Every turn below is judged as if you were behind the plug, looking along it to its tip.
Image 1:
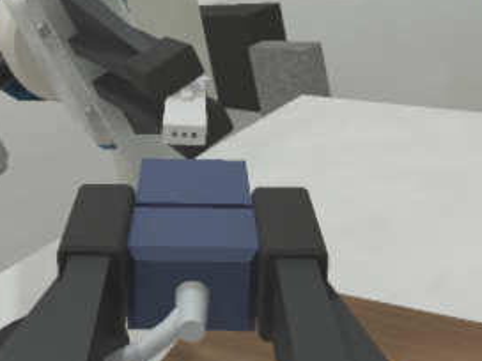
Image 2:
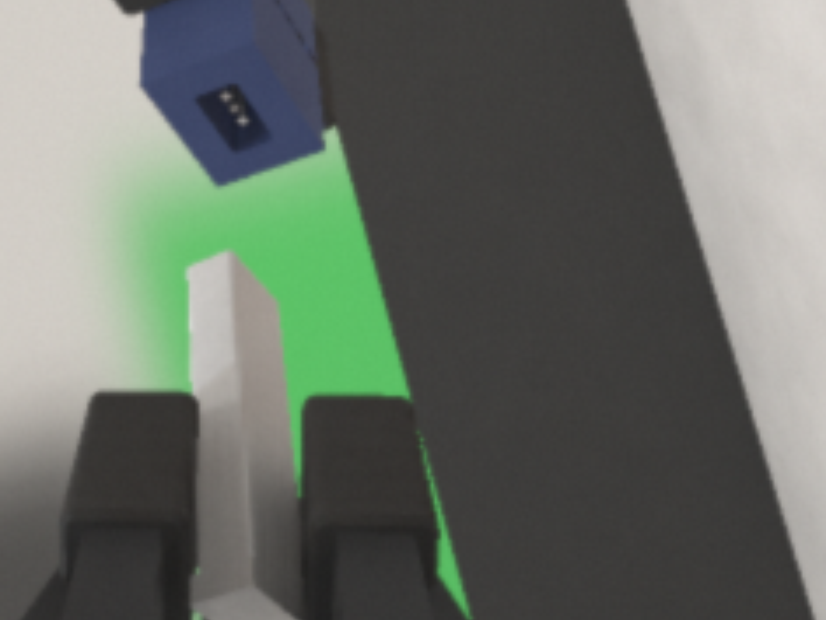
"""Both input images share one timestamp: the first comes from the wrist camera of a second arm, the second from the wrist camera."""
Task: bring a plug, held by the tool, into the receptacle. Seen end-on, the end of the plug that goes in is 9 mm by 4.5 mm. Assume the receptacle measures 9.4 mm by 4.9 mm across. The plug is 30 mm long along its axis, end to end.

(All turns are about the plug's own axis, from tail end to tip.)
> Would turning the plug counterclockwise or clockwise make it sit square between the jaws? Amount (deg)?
28.9° clockwise
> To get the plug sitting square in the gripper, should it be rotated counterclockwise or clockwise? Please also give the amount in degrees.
28.9° clockwise
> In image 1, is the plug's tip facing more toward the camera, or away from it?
Toward
